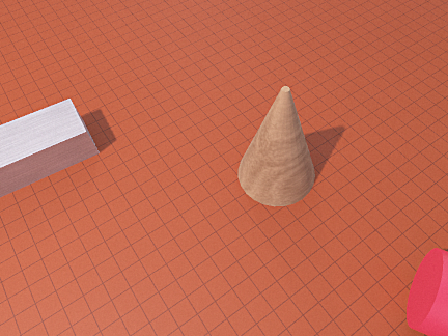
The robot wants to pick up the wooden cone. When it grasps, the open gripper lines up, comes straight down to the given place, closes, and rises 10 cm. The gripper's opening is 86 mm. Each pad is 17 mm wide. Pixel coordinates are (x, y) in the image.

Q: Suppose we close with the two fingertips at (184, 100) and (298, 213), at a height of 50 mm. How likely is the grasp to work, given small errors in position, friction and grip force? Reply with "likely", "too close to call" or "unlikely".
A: unlikely
